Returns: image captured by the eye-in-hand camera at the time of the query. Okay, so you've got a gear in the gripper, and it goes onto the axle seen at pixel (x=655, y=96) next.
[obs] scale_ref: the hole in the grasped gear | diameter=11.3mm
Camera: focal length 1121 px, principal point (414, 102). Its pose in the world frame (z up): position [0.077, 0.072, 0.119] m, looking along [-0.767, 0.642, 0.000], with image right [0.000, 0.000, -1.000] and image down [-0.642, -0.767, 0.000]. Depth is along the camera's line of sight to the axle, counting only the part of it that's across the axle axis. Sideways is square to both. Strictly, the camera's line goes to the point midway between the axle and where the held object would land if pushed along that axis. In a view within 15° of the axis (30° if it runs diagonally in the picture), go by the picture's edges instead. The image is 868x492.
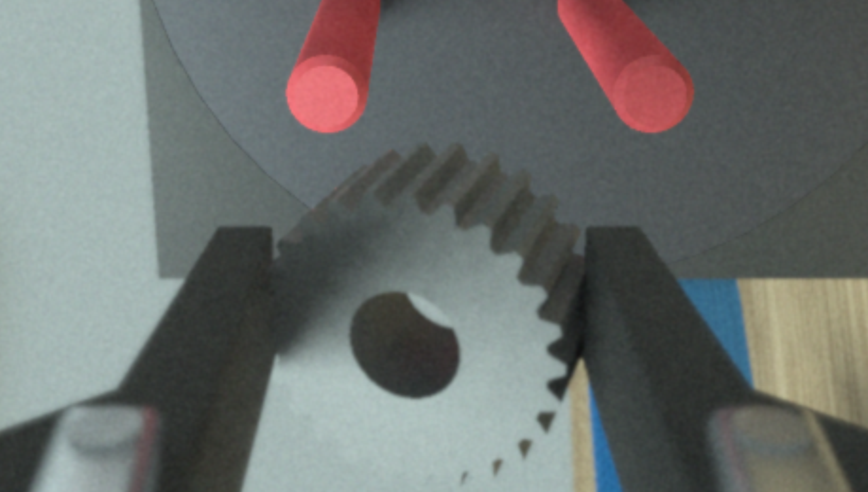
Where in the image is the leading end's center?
(452, 280)

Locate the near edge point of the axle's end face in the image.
(645, 67)

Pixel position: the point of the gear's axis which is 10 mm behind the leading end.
(420, 322)

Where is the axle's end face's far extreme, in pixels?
(664, 124)

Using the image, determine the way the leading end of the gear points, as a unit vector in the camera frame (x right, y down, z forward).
[0.34, -0.28, 0.90]

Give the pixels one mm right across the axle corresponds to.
7.5

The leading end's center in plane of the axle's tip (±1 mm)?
No

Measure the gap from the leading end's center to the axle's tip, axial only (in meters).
0.0372 m

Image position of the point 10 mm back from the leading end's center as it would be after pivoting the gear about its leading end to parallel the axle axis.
(455, 324)

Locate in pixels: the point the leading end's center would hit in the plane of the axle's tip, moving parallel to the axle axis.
(443, 164)

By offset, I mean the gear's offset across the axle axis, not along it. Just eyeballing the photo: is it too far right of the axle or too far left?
It's too far left.

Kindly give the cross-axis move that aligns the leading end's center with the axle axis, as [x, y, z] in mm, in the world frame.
[8.1, 5.4, -28.8]

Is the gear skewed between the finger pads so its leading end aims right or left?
Right

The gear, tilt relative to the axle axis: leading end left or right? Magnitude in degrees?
Right, 19°

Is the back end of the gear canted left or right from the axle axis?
Left

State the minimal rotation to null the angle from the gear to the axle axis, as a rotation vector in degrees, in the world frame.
[16, 11, 1]
